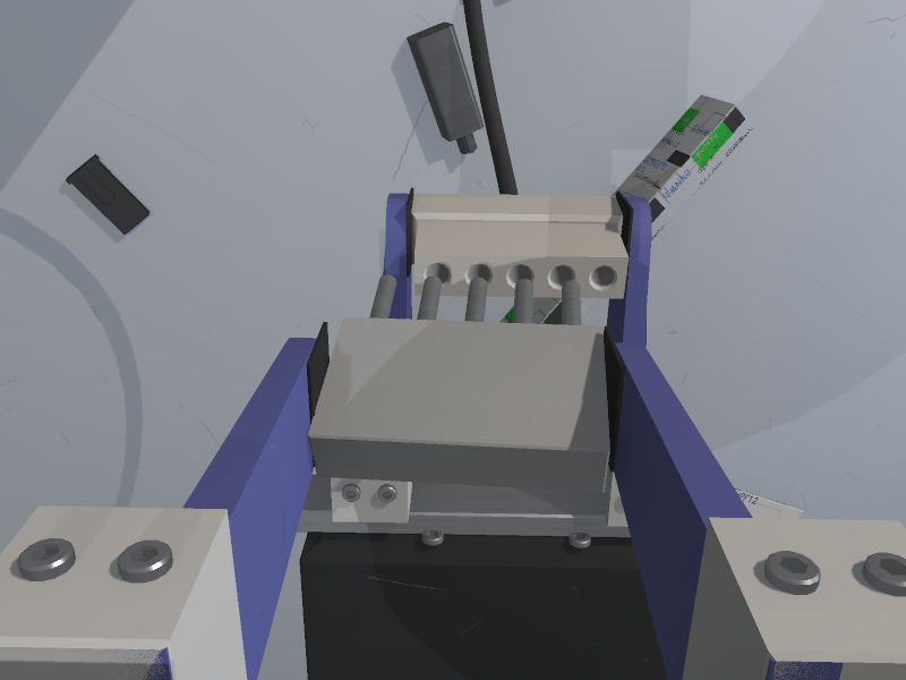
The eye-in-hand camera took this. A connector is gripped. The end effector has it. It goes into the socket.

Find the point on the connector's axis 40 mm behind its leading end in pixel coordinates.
(457, 460)
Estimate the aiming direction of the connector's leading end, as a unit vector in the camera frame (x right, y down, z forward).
[0.09, -0.66, 0.74]
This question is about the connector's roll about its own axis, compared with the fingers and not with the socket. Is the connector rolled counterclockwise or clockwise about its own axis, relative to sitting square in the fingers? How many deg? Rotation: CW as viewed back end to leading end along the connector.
Counterclockwise, 2.3°
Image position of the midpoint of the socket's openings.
(520, 276)
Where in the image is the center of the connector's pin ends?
(478, 284)
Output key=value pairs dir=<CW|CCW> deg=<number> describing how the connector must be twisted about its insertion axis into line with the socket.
dir=CW deg=1.9
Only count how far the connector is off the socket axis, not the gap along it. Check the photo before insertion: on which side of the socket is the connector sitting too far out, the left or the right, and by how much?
The left, 7.7 mm
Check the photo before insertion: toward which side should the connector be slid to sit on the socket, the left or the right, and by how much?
The right, 7.7 mm
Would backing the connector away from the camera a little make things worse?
No
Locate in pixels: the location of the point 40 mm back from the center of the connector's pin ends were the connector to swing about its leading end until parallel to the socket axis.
(482, 421)
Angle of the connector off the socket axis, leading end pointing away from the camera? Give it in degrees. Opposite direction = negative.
-10.2
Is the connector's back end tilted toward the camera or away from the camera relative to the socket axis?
Away
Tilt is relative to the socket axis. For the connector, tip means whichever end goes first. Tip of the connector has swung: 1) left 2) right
2
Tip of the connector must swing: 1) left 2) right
1
